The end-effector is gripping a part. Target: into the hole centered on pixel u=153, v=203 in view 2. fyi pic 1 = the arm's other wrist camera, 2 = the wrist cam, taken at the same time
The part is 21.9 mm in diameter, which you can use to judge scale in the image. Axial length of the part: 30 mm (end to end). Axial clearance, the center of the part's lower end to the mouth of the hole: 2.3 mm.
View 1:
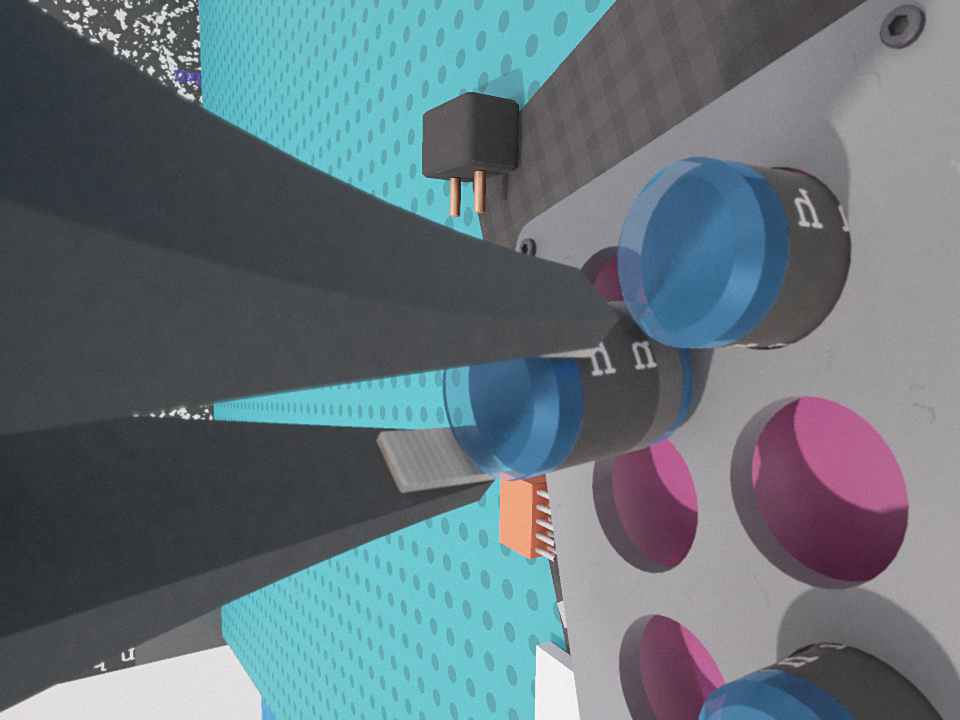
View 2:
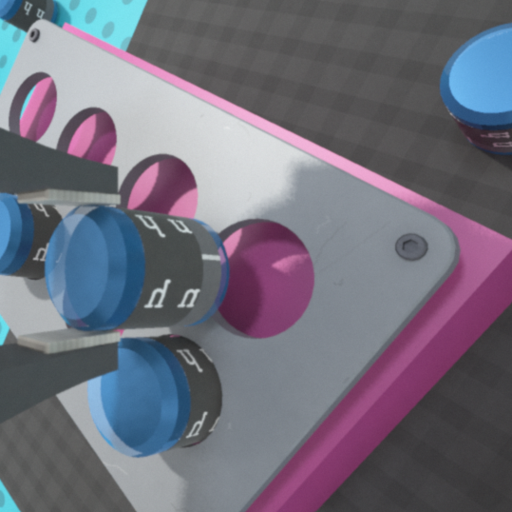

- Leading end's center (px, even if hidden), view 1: (638, 373)
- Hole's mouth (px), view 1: (640, 497)
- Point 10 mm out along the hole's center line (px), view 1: (590, 506)
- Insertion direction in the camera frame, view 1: [0.86, -0.03, 0.52]
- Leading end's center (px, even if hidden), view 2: (190, 271)
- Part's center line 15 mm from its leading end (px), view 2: (137, 269)
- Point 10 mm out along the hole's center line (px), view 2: (126, 194)
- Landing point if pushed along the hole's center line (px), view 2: (196, 272)
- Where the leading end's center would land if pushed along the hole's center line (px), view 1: (649, 372)
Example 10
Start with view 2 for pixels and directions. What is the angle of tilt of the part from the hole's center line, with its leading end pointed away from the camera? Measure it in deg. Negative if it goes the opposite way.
-7
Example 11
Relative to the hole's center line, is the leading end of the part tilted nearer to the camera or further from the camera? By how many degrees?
Nearer, 7°
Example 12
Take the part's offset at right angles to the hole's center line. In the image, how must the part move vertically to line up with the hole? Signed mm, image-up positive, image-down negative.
+13 mm
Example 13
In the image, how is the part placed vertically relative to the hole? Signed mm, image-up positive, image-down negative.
-13 mm
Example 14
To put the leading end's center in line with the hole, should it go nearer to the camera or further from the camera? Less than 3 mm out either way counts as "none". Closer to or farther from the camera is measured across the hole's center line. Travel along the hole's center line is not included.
Further
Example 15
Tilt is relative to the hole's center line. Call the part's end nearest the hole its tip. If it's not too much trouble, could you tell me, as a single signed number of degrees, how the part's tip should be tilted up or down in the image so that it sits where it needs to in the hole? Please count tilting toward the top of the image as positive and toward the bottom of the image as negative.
-4°
